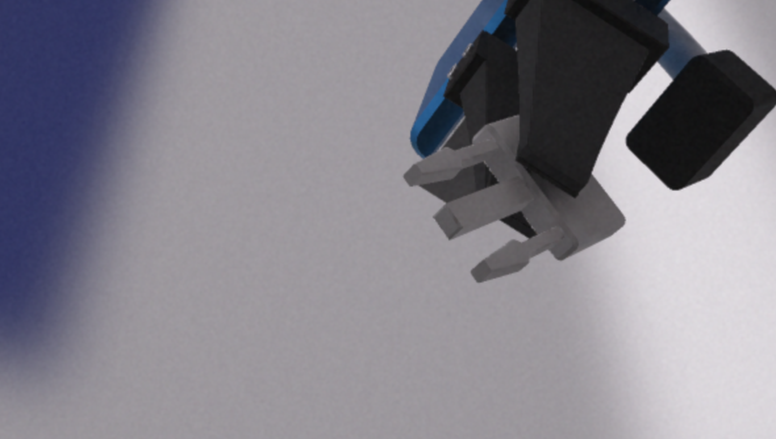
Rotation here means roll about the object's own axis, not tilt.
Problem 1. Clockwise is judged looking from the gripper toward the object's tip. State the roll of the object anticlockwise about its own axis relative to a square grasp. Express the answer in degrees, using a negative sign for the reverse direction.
7
